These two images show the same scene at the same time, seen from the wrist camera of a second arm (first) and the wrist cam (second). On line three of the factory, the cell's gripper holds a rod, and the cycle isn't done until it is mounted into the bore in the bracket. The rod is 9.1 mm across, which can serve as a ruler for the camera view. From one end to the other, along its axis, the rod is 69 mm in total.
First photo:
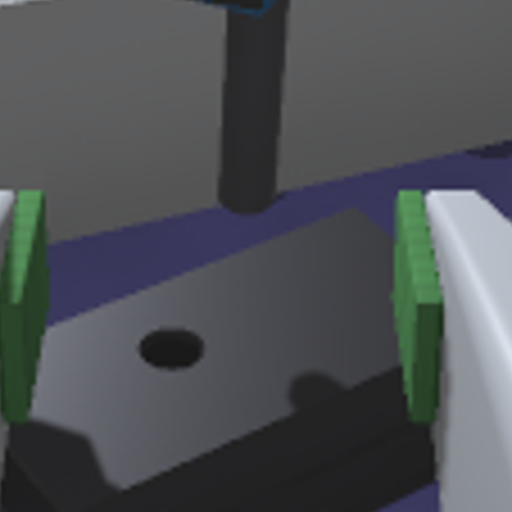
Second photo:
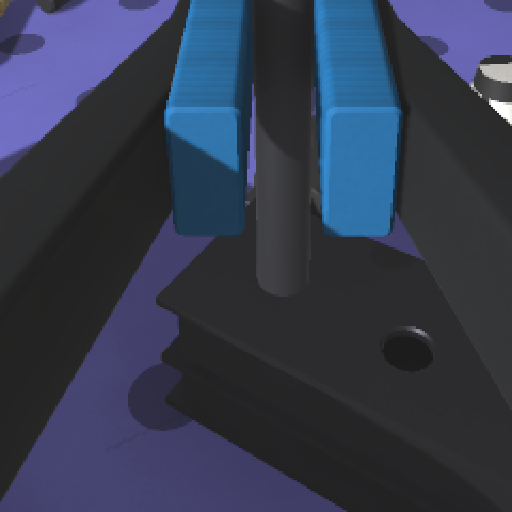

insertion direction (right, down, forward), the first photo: [-0.02, 0.78, 0.62]
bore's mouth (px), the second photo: [408, 348]
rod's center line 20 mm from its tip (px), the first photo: [252, 94]
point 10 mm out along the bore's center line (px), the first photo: [172, 297]
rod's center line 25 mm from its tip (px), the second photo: [283, 163]

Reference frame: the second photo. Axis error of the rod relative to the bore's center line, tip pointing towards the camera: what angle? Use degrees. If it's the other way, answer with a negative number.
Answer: 1
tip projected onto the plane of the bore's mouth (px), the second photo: [283, 337]
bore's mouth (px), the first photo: [172, 348]
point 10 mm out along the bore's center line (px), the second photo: [412, 307]
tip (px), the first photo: [246, 201]
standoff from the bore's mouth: 13.9 mm
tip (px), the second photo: [283, 281]

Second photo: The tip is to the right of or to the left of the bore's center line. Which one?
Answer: left

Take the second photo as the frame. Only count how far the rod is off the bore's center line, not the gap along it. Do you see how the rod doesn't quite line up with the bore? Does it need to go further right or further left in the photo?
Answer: It needs to go further right.
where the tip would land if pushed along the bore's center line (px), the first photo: [243, 271]
